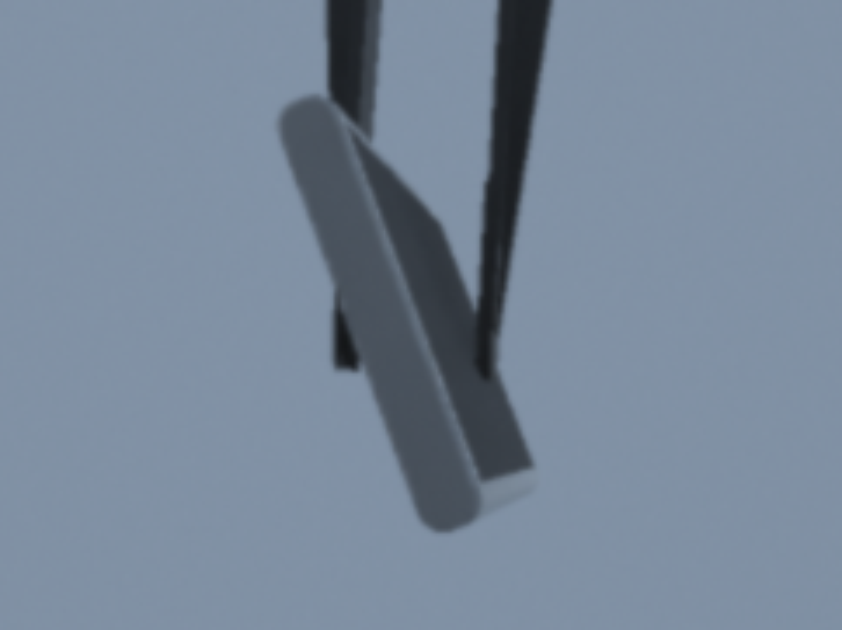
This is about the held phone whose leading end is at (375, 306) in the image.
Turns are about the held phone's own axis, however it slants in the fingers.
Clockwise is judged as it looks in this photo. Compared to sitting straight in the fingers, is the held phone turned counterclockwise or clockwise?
Counterclockwise

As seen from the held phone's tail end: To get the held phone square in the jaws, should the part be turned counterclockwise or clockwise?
Counterclockwise

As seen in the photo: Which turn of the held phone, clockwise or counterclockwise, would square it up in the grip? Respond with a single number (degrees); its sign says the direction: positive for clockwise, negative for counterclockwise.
24.5
